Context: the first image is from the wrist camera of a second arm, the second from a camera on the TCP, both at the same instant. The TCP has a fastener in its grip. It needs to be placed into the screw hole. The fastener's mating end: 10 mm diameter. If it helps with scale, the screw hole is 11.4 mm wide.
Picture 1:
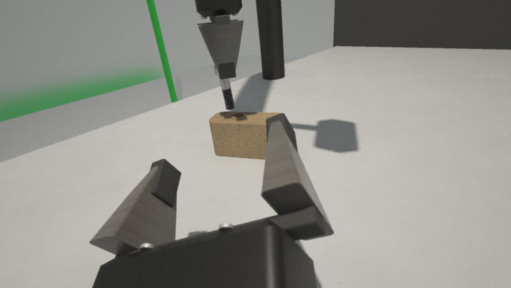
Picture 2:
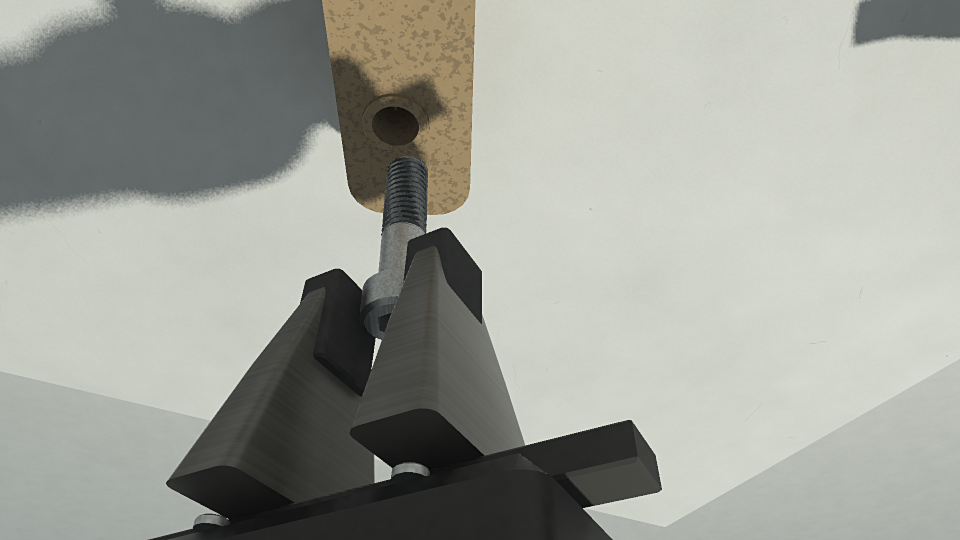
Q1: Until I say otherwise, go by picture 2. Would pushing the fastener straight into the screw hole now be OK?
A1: Not yet. Tilt the fastener's tail end 2 deg left and 3 deg towards the camera, pivoting on its tip. Shift the fastener 0.0044 m left and 0.0057 m towards the camera. Then guide it straight in.
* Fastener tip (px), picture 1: [230, 108]
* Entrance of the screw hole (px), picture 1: [238, 115]
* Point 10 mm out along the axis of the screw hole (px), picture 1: [237, 106]
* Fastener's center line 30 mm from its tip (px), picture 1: [224, 80]
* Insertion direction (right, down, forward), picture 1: [0.09, 0.88, 0.46]
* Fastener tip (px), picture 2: [407, 170]
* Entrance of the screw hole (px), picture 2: [395, 126]
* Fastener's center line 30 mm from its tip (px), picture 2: [402, 265]
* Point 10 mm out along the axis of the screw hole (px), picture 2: [391, 151]
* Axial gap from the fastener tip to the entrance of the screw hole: 0.0088 m
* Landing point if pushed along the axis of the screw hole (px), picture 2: [410, 148]
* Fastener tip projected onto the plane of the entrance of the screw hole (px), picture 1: [231, 116]

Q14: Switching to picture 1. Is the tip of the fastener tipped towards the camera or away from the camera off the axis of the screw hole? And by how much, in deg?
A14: Away, 1 deg

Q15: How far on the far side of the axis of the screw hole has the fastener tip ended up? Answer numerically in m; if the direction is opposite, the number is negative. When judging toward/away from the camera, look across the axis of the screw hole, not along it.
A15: -0.0005

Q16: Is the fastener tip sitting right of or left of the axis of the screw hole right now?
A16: Left

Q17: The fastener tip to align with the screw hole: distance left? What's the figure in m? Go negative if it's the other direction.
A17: -0.0071
